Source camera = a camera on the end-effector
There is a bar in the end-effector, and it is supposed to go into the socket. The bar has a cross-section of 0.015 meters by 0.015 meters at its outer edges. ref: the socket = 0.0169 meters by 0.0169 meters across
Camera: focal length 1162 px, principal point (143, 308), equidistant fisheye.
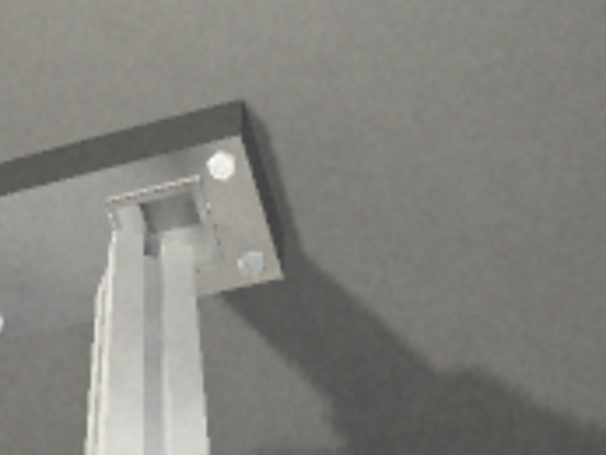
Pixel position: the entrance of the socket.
(165, 234)

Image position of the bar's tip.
(143, 271)

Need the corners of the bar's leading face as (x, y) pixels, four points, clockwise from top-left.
(115, 228), (191, 245), (171, 312), (97, 295)

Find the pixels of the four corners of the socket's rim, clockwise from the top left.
(115, 209), (191, 190), (214, 259), (140, 276)

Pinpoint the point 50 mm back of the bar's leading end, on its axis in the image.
(143, 416)

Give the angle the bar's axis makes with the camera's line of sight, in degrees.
27 degrees

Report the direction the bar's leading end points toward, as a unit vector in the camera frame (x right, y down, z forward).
[0.00, -0.48, 0.88]

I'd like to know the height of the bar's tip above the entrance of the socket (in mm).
27.0 mm

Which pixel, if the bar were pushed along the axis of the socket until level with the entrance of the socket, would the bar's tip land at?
(157, 210)

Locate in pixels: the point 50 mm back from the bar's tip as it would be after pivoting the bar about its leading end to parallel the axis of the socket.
(109, 423)

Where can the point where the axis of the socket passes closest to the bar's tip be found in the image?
(152, 296)

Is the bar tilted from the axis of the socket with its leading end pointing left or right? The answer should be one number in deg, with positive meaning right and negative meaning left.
-6

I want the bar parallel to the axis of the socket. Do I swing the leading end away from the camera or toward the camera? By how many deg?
toward, 3 degrees

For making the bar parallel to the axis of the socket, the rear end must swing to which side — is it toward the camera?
no

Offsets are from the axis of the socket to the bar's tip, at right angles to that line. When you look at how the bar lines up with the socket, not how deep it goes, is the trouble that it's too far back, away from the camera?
No

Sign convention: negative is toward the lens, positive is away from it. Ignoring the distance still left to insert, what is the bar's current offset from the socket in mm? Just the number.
-5.2

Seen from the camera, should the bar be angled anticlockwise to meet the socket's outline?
Yes

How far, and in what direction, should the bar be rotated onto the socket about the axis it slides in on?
32 degrees counterclockwise

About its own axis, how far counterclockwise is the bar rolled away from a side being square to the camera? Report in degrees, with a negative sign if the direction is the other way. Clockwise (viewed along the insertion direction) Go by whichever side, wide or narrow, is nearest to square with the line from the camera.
-14
